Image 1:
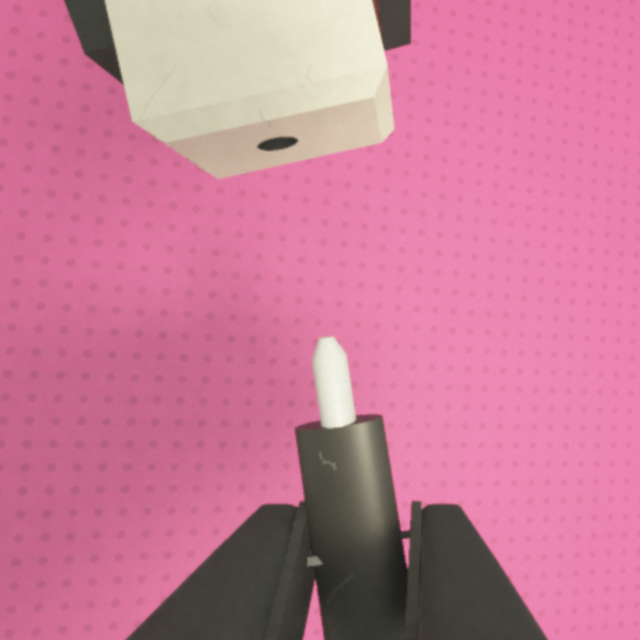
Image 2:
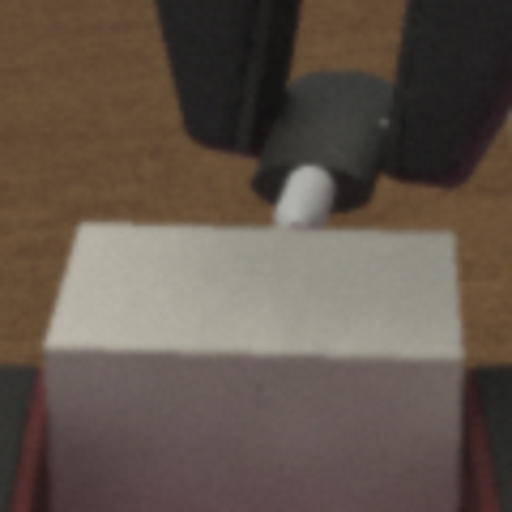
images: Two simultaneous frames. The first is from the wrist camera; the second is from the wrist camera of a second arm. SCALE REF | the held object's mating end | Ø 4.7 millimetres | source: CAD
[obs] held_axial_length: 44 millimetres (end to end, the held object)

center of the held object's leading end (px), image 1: [326, 337]
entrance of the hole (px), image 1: [277, 143]
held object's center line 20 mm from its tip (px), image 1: [347, 479]
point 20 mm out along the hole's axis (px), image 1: [312, 292]
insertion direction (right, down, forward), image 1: [-0.23, -0.97, 0.03]
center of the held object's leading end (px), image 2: [295, 231]
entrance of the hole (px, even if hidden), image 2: [281, 342]
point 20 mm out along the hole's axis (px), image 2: [291, 227]
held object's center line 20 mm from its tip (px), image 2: [320, 162]
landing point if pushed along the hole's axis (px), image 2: [283, 381]
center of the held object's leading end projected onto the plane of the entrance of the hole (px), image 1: [282, 151]
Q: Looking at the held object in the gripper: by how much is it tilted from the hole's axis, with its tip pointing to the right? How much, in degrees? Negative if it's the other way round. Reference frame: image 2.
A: -6
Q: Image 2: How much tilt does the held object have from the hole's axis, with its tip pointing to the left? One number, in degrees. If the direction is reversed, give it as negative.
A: 6
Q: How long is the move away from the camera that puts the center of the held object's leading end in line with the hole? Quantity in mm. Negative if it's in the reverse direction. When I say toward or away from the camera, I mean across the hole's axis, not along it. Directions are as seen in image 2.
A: -3.6
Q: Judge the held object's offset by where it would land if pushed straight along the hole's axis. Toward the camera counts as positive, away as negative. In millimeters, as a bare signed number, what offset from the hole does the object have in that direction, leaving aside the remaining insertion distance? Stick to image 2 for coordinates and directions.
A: -3.6
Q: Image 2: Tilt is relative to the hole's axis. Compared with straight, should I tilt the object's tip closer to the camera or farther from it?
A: Farther from the camera.
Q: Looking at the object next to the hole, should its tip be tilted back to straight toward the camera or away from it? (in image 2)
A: Its tip should be tilted back away from the camera.
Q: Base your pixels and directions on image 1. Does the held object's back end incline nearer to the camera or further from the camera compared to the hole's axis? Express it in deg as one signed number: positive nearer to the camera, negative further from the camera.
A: -7
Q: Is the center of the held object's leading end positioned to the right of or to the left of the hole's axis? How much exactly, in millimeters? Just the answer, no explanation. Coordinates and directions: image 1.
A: 0.4 mm right
